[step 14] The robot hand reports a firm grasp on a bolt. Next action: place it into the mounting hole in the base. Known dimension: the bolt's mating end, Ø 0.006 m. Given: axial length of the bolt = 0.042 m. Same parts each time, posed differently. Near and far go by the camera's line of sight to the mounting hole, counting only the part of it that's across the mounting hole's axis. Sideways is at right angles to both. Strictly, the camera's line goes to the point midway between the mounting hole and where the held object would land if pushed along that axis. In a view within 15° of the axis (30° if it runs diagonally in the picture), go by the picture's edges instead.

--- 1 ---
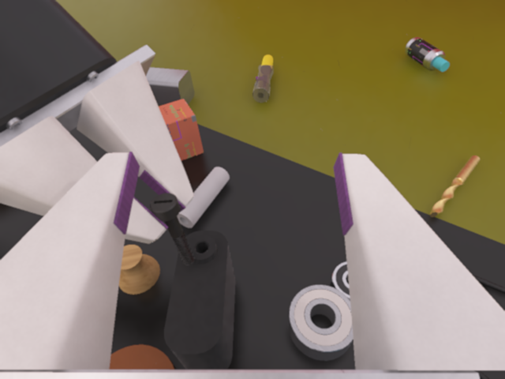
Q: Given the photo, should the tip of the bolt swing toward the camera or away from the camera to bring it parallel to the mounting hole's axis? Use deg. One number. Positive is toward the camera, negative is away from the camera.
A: -5
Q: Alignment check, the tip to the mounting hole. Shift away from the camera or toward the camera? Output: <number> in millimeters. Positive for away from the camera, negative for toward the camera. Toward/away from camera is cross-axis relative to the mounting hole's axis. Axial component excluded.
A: 5.0
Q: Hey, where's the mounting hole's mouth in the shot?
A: (201, 247)
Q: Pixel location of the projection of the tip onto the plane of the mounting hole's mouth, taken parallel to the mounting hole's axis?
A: (189, 260)
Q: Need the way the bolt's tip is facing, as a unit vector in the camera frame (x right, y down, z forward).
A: [0.12, 0.72, 0.68]

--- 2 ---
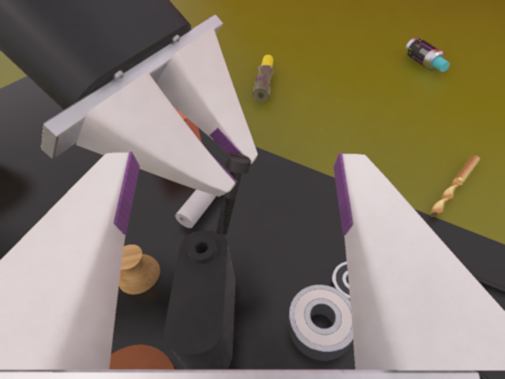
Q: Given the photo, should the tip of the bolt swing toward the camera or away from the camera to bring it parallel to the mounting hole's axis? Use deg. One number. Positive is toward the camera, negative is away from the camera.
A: -17
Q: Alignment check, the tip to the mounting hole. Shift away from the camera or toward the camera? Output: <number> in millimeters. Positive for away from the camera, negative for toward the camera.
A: -1.2
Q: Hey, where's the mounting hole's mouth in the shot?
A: (201, 247)
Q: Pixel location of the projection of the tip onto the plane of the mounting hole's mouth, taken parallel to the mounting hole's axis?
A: (222, 238)
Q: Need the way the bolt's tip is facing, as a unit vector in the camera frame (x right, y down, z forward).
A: [-0.24, 0.88, 0.40]

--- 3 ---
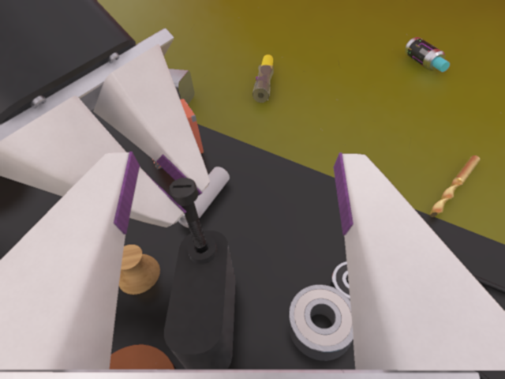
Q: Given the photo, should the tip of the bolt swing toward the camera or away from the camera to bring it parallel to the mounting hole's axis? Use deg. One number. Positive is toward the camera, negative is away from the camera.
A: 0
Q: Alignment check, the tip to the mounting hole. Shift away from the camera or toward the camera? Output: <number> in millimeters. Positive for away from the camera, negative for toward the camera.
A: 0.0
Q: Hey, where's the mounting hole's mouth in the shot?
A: (201, 247)
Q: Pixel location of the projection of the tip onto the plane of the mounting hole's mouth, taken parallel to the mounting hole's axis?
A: (201, 247)
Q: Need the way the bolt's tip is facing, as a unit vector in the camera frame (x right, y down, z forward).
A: [0.06, 0.68, 0.73]

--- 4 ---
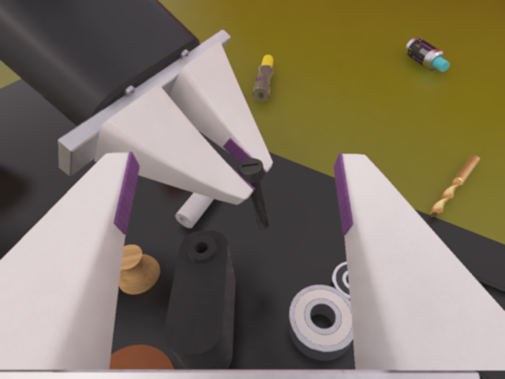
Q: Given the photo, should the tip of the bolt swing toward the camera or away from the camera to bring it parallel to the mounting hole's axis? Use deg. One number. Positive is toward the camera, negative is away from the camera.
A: -5
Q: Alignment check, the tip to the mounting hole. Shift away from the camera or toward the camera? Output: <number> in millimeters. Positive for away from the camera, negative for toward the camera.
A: -4.7
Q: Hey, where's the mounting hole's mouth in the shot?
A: (201, 247)
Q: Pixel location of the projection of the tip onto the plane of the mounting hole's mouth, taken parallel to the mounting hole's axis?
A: (263, 227)
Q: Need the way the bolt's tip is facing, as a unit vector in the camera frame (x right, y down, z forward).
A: [0.16, 0.72, 0.67]

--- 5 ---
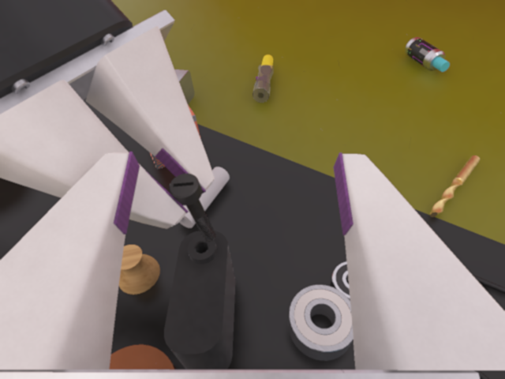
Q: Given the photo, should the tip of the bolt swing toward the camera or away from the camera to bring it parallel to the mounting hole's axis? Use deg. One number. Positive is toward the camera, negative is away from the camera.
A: 5
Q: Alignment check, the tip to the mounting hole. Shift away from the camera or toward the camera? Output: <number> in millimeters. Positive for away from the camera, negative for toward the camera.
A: 5.5
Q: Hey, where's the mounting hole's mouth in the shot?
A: (201, 247)
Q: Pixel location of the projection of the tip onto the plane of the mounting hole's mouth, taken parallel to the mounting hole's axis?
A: (214, 252)
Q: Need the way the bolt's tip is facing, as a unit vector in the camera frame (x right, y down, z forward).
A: [0.13, 0.58, 0.81]

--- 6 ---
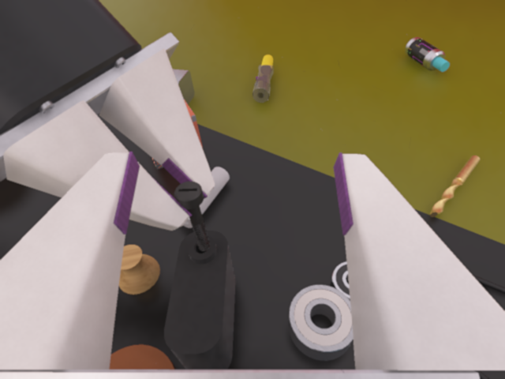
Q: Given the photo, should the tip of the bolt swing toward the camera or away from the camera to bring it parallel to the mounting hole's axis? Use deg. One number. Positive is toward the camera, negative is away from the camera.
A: 0
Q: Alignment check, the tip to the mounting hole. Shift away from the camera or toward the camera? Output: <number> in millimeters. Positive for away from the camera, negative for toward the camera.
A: 1.4
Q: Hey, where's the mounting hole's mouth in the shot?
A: (201, 247)
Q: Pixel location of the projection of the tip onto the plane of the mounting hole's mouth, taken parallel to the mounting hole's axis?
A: (205, 248)
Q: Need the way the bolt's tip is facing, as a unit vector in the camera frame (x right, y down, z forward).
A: [0.06, 0.69, 0.73]

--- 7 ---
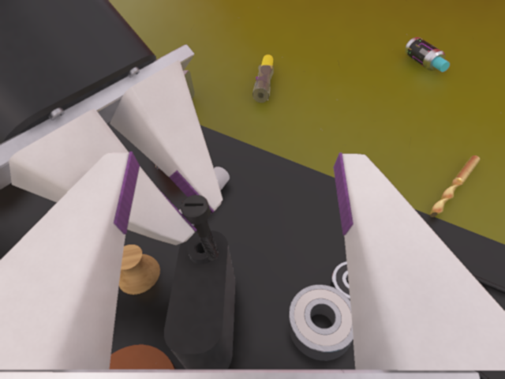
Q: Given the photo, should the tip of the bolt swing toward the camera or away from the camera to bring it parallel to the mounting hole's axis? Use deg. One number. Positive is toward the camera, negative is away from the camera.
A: 2
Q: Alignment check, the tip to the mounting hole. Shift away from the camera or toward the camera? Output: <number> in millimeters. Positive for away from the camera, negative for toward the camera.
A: 7.1
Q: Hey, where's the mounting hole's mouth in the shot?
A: (201, 247)
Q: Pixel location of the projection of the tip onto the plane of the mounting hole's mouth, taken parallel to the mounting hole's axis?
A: (212, 255)
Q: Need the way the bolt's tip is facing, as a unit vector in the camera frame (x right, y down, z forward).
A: [0.09, 0.64, 0.76]

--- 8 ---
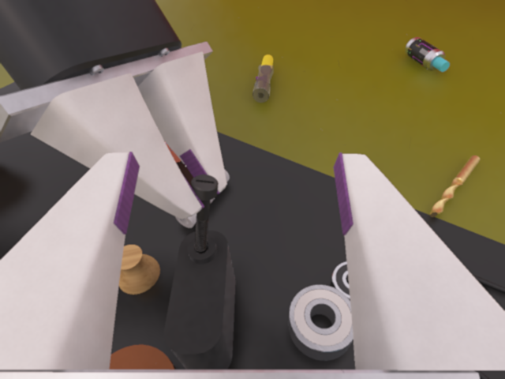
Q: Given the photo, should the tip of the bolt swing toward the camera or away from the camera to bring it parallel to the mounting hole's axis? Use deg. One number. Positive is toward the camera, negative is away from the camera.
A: -4
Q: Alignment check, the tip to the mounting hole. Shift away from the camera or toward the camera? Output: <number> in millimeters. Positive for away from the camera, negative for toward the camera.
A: 1.9
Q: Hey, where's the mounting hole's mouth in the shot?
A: (201, 247)
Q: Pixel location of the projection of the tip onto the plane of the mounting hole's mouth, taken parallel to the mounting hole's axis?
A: (201, 250)
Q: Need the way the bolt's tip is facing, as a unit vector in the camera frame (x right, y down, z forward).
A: [-0.15, 0.78, 0.61]
